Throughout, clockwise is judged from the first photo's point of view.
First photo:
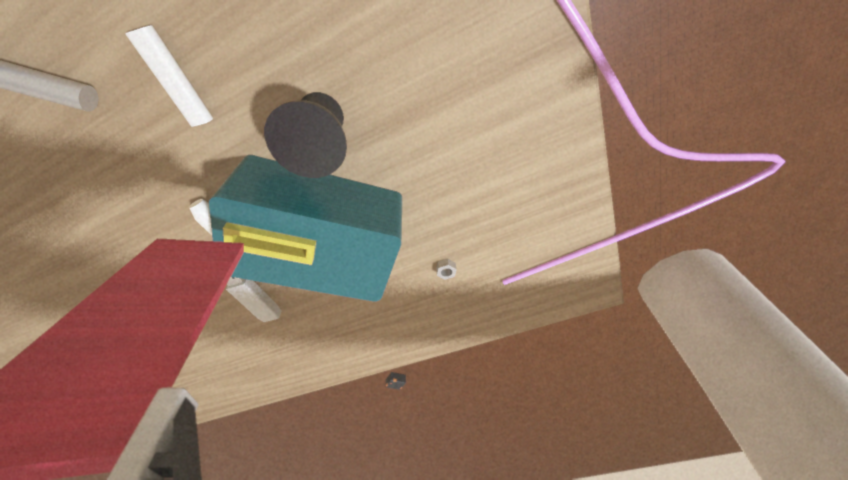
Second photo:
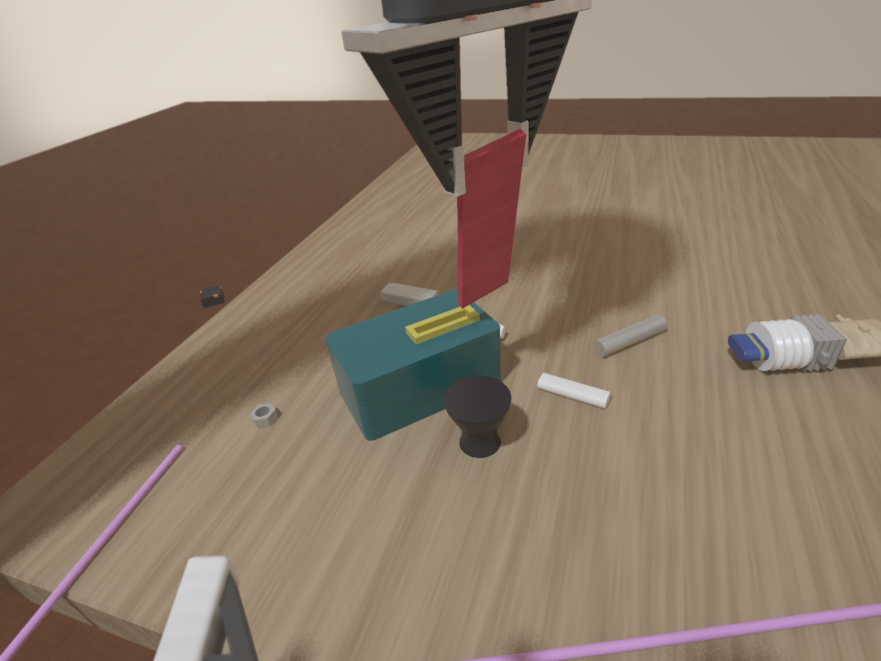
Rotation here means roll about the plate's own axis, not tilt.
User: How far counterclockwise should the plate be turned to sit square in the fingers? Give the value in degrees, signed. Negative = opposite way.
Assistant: 9

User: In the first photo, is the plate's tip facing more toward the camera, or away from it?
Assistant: Away
